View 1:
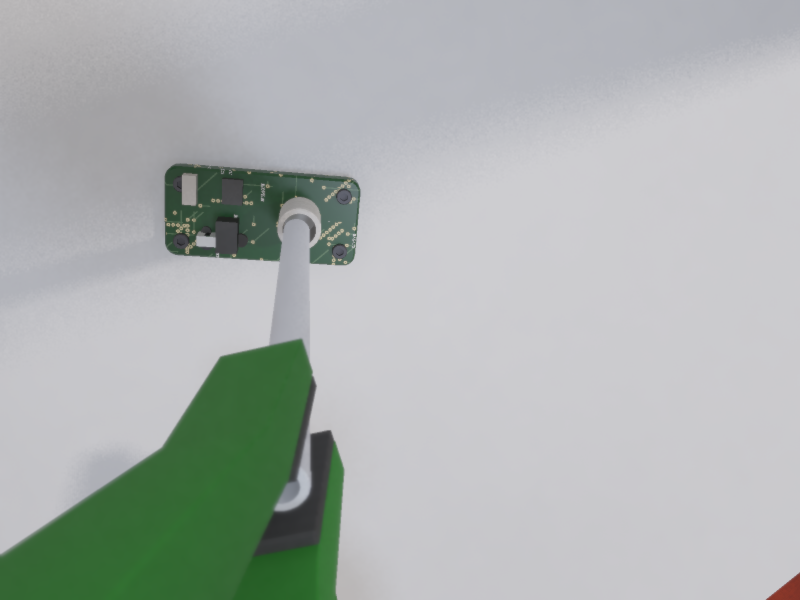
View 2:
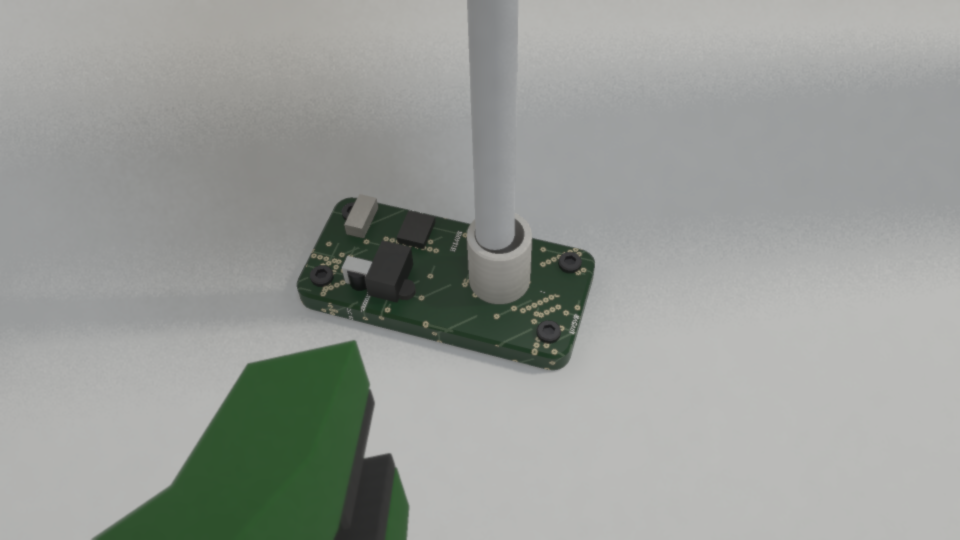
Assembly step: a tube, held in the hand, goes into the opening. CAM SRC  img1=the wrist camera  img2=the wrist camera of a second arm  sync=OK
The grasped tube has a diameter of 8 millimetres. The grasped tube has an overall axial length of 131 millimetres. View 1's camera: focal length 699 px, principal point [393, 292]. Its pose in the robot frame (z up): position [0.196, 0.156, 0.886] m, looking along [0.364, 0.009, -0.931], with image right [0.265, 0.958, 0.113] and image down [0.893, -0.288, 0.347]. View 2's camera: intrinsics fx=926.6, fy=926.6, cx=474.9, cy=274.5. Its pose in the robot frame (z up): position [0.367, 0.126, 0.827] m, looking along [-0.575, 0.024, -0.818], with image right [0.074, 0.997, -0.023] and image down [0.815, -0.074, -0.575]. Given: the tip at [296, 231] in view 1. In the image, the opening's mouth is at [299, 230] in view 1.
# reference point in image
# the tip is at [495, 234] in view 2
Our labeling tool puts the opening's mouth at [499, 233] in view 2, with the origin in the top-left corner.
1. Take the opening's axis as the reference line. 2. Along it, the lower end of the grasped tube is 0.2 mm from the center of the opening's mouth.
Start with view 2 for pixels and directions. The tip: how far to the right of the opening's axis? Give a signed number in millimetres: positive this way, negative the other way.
-0.9
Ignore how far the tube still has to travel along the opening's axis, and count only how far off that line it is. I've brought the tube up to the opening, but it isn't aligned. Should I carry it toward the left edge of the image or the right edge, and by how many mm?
The right edge, 0.9 mm
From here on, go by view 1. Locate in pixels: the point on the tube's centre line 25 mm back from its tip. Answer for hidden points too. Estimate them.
[295, 255]
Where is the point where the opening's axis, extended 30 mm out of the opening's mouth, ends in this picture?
[297, 259]
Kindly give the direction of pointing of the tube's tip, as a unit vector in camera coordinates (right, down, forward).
[-0.11, -0.35, 0.93]
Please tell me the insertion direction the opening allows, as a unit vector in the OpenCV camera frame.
[-0.11, -0.35, 0.93]
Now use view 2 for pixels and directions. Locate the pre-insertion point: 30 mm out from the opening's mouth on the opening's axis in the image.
[499, 132]
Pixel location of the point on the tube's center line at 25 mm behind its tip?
[494, 152]
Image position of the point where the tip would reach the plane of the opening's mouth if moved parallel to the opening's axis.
[495, 234]
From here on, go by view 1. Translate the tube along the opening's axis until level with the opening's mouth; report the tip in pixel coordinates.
[296, 231]
